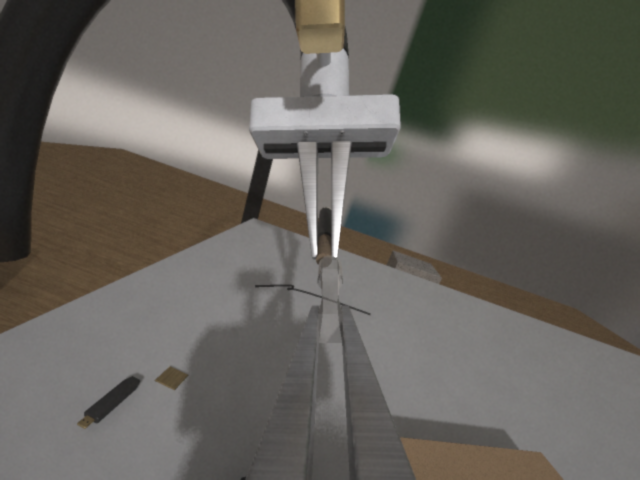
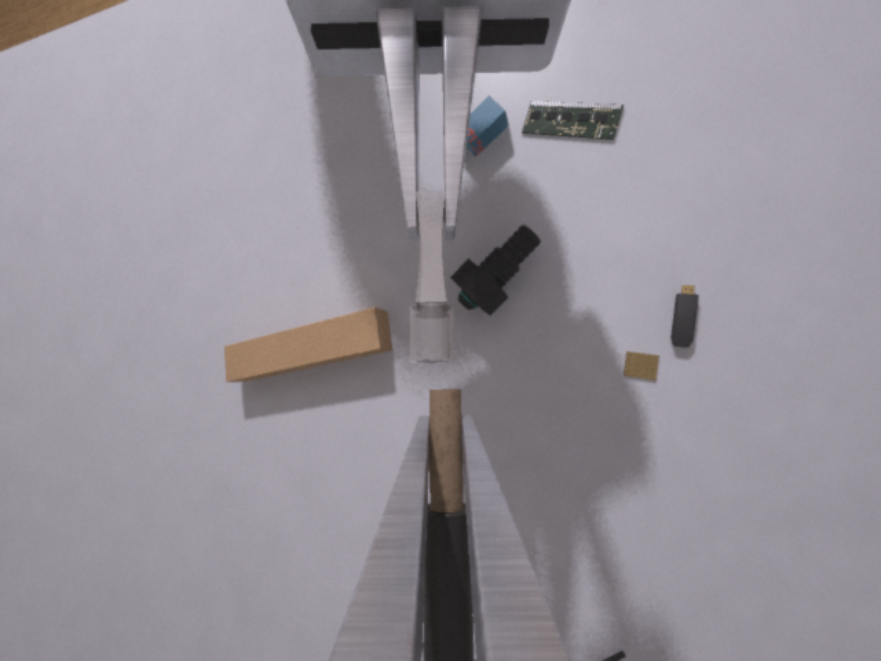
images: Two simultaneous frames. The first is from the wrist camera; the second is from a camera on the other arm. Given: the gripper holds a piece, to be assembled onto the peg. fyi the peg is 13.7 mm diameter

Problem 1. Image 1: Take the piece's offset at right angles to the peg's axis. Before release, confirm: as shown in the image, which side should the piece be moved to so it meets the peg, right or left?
Left
